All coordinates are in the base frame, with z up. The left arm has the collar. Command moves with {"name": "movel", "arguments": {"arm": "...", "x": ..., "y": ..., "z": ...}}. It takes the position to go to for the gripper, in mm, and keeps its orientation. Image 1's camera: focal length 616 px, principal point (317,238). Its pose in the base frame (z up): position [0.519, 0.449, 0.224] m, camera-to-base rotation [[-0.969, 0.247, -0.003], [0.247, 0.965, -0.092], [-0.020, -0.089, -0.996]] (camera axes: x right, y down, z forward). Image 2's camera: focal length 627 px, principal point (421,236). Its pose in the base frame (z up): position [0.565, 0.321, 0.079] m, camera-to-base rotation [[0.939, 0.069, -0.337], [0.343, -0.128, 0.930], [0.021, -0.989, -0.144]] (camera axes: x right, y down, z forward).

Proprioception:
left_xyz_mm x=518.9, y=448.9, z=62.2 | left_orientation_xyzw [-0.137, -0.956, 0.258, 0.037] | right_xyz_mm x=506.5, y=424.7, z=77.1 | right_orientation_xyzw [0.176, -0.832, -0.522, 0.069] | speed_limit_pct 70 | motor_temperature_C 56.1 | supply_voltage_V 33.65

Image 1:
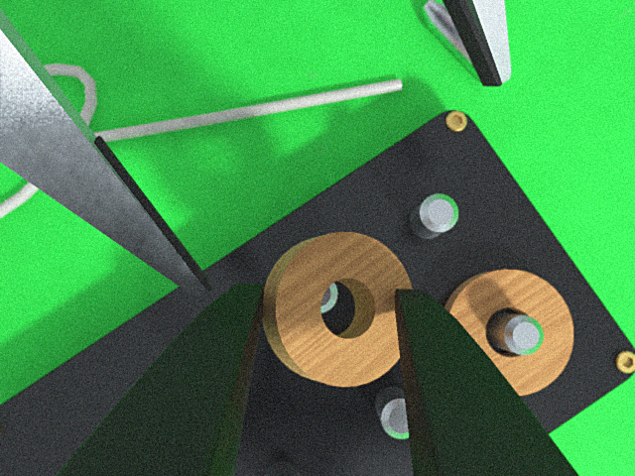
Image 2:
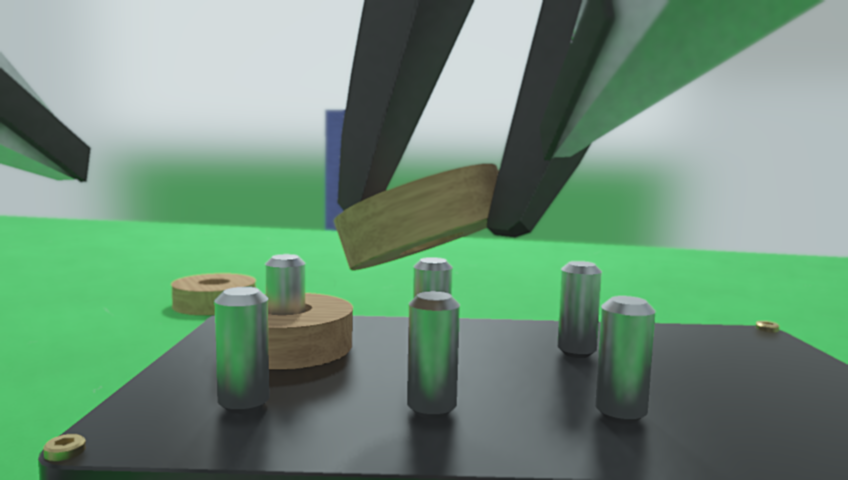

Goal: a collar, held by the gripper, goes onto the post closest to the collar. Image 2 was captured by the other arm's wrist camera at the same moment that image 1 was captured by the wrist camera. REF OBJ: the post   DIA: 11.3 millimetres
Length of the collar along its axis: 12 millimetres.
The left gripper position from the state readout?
x=518.9, y=448.9, z=62.2
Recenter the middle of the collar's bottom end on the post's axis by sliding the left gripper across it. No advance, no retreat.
{"name": "movel", "arguments": {"arm": "left", "x": 521.3, "y": 444.4, "z": 62.2}}
